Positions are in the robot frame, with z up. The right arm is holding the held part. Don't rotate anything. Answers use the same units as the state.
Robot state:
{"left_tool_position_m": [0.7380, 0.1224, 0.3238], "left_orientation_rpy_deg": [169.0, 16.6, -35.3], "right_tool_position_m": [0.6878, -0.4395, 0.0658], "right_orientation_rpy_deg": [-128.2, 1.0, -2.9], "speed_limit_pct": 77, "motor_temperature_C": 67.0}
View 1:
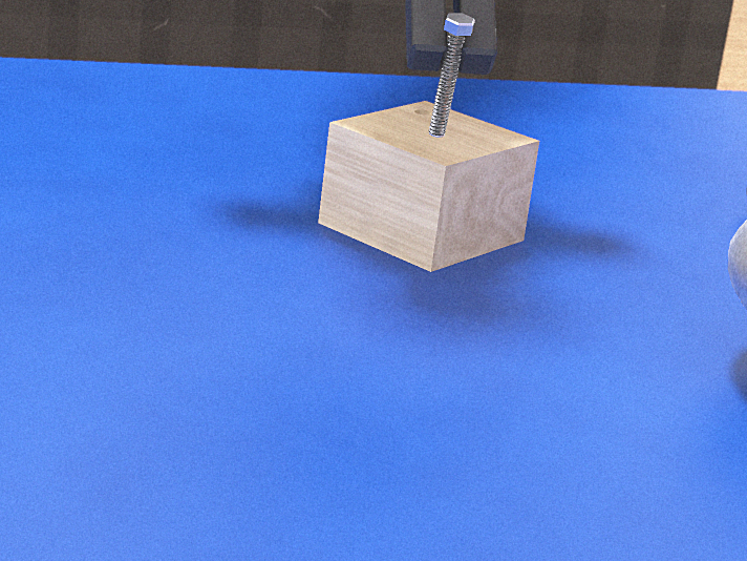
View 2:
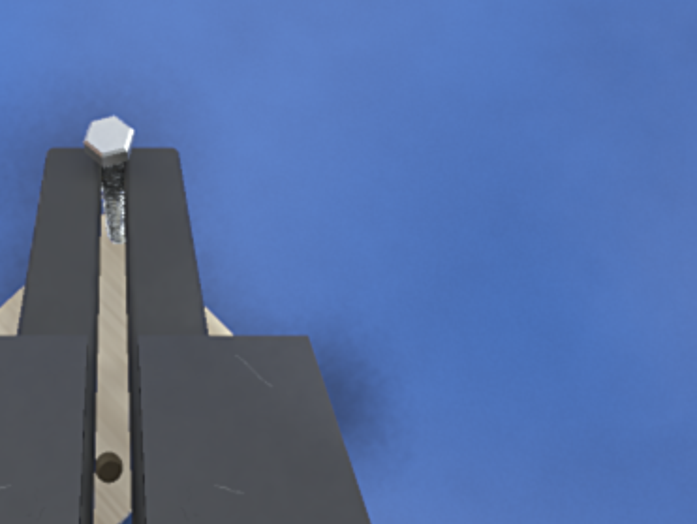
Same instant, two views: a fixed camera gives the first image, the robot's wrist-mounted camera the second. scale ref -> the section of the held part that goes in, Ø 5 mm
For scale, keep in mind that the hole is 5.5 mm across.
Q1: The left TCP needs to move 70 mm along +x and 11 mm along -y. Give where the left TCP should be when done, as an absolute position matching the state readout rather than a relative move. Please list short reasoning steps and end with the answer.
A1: Now at [0.7380, 0.1224, 0.3238]
Move by [0.0700, -0.0110, 0.0000]
x: 0.7380 + 0.0700 = 0.8080
y: 0.1224 - 0.0110 = 0.1114
z: 0.3238 + 0.0000 = 0.3238
Answer: [0.8080, 0.1114, 0.3238]
